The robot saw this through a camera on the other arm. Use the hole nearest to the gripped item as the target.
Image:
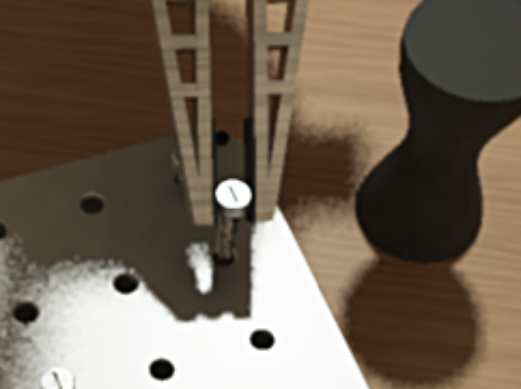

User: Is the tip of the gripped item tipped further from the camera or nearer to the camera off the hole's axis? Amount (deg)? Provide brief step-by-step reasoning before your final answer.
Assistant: Tip at (224, 250)
20 mm back along its center line: (233, 194)
If it were straight, that would be at (233, 196)
The difference has a component of 1.5 px further from the camera
At about 3.75 px/mm, that's 1.5 / 3.75 = 0.4 mm
Its rear end leans asin(0.4 / 20) = 1° that way, so its tip points nearer to the camera
Answer: Nearer, 1°

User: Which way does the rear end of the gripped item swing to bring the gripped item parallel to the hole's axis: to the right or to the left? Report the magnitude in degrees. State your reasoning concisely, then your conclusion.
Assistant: Tip at (224, 250)
20 mm back along its center line: (233, 194)
If it were straight, that would be at (233, 196)
The difference has a component of 0.1 px to the right
At about 4.68 px/mm, that's 0.1 / 4.68 = 0.0 mm
Its rear end leans asin(0.0 / 20) = 0° that way
Answer: 0°

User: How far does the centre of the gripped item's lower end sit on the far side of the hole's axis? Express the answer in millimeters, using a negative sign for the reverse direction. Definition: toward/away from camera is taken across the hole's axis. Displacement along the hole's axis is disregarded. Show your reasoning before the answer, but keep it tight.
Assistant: Tip at (224, 250), hole at (223, 255)
Gap along the axis ≈ 2.9 mm
Pushed straight in, it lands at (223, 258)
Its miss has a component of 2.3 px nearer to the camera
Scale that way ≈ 3.58 px/mm
Offset = 2.3 / 3.58 = 0.6 mm
Answer: -0.6
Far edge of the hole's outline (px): (224, 246)
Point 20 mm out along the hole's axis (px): (231, 202)
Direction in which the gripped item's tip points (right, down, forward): [-0.01, 0.46, 0.89]
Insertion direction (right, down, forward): [-0.01, 0.44, 0.90]
